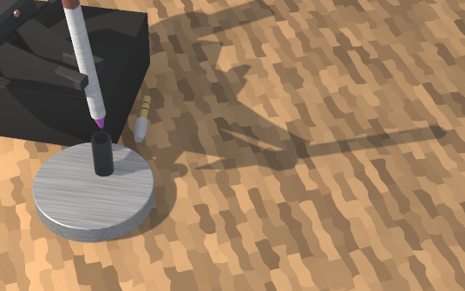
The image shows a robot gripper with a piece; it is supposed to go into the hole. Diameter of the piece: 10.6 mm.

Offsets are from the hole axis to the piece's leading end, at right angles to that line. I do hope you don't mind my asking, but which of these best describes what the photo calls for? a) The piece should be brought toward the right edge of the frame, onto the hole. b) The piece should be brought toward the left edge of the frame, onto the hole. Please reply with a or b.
b
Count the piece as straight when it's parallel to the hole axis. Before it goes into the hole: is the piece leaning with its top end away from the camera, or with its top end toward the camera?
toward
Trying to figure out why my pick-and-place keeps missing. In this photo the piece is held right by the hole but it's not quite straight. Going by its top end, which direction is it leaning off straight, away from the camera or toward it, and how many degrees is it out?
Toward the camera, 4°
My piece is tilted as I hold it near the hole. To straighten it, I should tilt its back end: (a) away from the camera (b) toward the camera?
a
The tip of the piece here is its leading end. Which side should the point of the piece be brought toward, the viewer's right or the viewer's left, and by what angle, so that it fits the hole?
The viewer's left, 5°
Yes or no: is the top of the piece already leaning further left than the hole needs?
yes
